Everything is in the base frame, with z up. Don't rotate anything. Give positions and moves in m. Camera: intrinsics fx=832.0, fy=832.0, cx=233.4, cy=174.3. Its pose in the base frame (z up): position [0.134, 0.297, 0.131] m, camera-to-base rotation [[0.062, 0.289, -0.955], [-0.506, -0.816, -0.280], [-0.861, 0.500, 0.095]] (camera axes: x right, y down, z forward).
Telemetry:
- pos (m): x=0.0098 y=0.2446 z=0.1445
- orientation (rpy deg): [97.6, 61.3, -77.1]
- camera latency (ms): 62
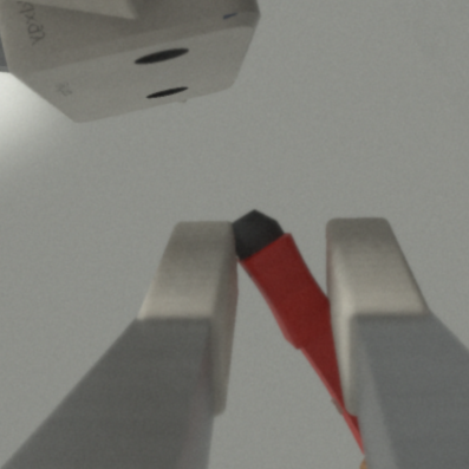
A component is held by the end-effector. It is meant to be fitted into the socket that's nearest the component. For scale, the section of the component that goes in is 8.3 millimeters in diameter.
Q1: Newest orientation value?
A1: [97.6, 61.3, -77.1]
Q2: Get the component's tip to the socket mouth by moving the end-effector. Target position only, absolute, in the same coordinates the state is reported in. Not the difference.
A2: x=0.0027 y=0.2716 z=0.1429
